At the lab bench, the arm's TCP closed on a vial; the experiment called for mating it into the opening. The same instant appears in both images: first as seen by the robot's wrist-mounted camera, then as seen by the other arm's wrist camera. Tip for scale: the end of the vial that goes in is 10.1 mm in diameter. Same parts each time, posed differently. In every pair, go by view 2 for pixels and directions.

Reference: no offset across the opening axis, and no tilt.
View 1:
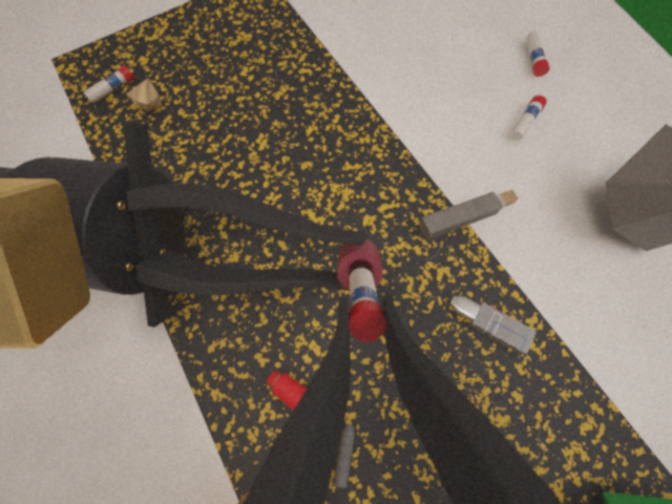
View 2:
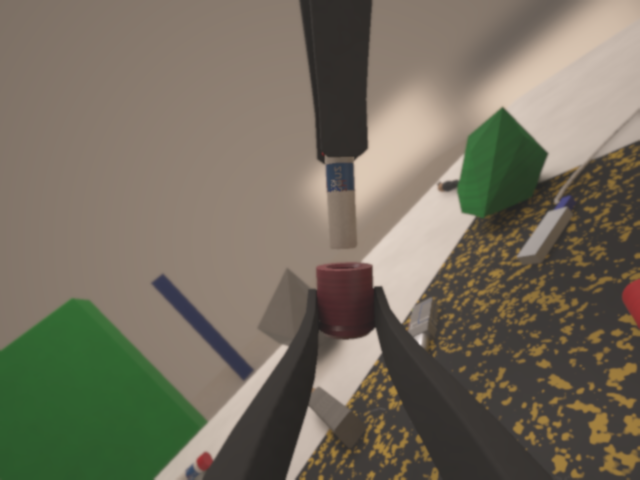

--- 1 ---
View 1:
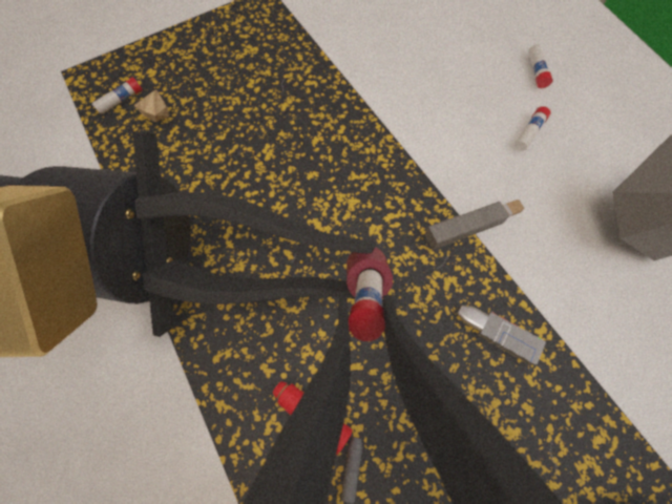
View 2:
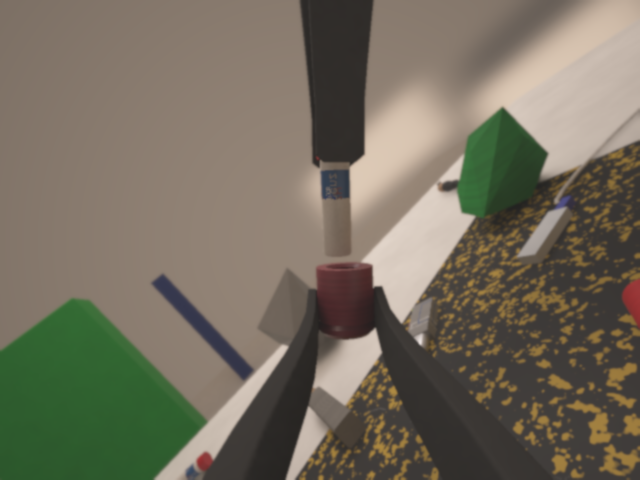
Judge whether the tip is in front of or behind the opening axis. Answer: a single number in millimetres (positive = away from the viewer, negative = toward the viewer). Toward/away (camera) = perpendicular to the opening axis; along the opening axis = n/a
-1
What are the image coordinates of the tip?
(338, 254)
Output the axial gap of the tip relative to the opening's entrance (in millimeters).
4 mm

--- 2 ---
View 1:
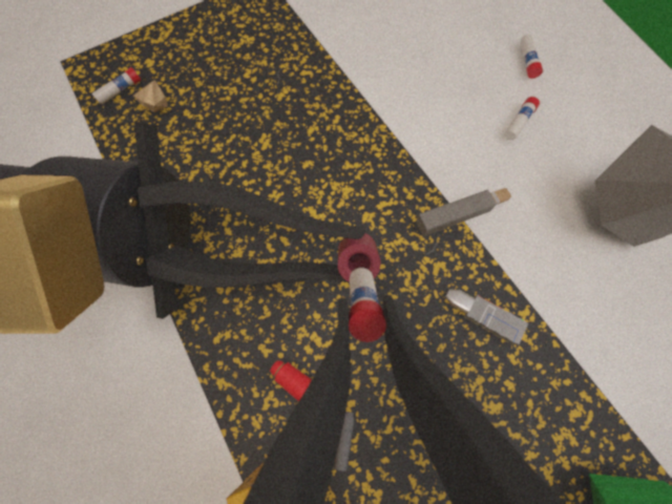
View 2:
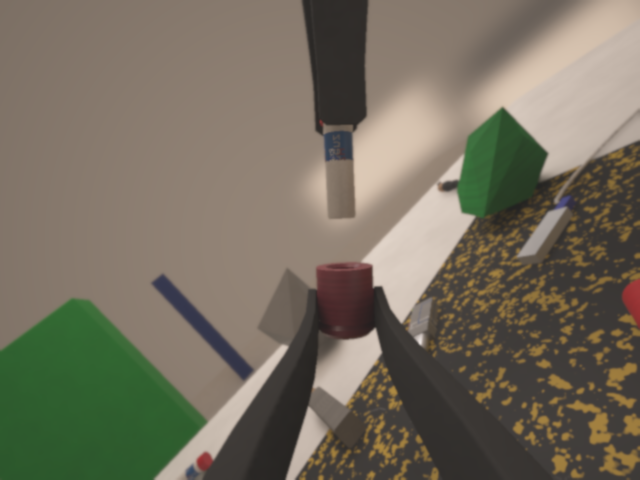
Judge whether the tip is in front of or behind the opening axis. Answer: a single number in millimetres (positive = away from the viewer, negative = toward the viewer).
0
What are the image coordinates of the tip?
(341, 218)
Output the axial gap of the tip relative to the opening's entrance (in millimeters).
17 mm
